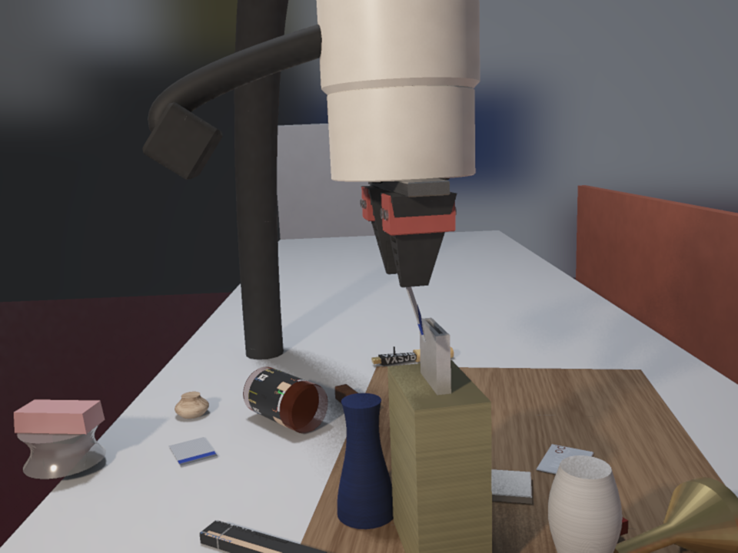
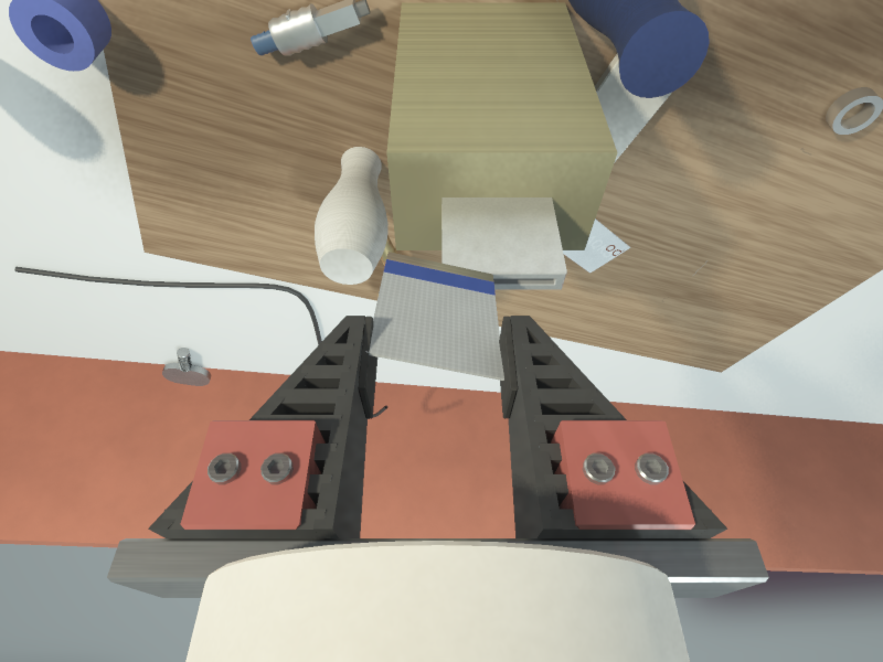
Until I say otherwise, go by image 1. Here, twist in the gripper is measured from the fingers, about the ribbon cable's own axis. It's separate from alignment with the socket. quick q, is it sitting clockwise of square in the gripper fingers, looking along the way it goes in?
yes
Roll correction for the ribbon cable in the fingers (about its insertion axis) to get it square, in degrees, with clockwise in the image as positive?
-13°
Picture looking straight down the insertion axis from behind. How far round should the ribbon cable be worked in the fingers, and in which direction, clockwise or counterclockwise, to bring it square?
13° counterclockwise
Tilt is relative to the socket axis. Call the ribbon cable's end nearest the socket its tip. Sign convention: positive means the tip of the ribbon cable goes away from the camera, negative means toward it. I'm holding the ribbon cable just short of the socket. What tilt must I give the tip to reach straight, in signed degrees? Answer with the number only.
-6
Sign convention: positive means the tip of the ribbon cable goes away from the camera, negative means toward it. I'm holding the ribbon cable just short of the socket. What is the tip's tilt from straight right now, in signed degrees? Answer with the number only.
6
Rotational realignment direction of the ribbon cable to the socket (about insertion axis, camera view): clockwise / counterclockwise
counterclockwise
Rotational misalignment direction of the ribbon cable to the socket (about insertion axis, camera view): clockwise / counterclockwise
clockwise
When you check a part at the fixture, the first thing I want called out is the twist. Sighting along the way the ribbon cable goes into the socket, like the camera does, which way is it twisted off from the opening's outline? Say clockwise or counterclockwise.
clockwise
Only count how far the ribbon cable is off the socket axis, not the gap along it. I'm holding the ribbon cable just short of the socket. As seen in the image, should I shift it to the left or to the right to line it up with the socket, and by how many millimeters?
To the right, 5.5 mm
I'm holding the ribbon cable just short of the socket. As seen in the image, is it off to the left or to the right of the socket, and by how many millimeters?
To the left, 5.5 mm
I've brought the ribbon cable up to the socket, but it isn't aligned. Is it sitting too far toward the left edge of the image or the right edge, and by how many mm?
The left edge, 5.5 mm
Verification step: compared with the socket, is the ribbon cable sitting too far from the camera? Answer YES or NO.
NO
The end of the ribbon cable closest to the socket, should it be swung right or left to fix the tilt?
It should be swung left.
